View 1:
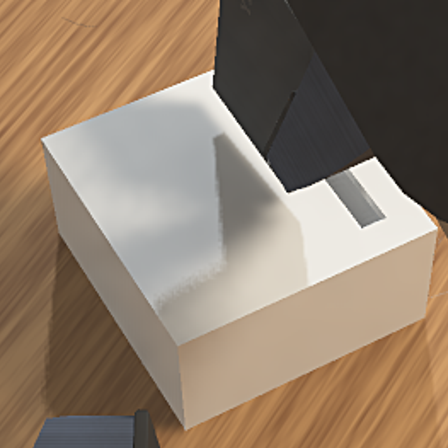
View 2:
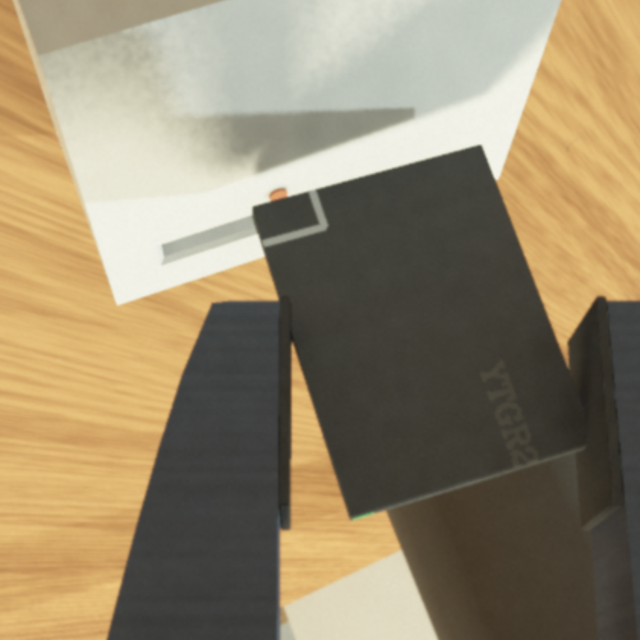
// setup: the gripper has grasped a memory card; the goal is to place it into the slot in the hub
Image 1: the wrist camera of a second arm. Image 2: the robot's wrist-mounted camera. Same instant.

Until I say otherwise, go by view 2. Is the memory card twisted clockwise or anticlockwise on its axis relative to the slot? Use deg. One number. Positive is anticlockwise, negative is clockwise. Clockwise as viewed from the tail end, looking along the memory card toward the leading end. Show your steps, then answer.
Across its leading end, its midline runs from (250, 209) to (479, 147)
Matched to the slot, that would run from (250, 209) to (479, 148)
So it's rolled about 1° anticlockwise
Final answer: 1

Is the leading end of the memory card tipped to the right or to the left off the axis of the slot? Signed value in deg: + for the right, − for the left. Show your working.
Leading end at (366, 178)
30 mm back along its center line: (466, 461)
If it were straight, that would be at (489, 449)
The difference has a component of 24.5 px to the left
At about 10.92 px/mm, that's 24.5 / 10.92 = 2.2 mm
Its tail end leans asin(2.2 / 30) = 4° that way, so its leading end points to the right
Final answer: 4

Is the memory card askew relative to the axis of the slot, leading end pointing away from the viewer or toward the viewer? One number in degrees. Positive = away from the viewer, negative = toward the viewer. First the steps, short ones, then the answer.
If it were straight, the memory card would be seen about 64° from end-on
It's seen about 67° from end-on
Its tail end leans 67 - 64 = 3° away from the viewer, so its leading end points toward the viewer
Final answer: -3

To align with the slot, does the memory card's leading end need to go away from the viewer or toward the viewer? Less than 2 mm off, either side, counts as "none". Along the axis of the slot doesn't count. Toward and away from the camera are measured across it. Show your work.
View 2: leading end at (366, 178), slot at (277, 217)
View 1: leading end at (255, 138), slot at (329, 166)
Let g be the gap along the axis, d the offset away from view 2's camera, and s the offset to the right in view 2
s ≈ 10.0 mm
In view 2 it looks -0.1 mm out along the axis: 0.9 g + 0.44 d - 0.02 s = -0.1
In view 1 it looks -12.0 mm across the axis (right is positive): 0.7 d - 0.72 s = -12.0
Solving: g = 3.5 mm, d = -6.9 mm
Final answer: Away
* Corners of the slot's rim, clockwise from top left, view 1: (280, 118), (299, 110), (381, 216), (361, 225)
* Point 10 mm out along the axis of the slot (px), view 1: (332, 122)
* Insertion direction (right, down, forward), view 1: [-0.04, 0.49, 0.87]
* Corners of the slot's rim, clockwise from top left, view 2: (162, 246), (389, 172), (386, 189), (165, 261)
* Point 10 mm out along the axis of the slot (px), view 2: (311, 297)
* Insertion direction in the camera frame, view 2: [-0.36, -0.88, 0.32]
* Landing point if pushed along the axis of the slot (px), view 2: (353, 149)
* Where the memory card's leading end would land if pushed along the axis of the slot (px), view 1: (255, 153)

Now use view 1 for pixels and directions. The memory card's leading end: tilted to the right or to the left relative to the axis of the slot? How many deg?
Left, 6°

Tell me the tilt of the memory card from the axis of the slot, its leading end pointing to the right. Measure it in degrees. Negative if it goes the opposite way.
-6
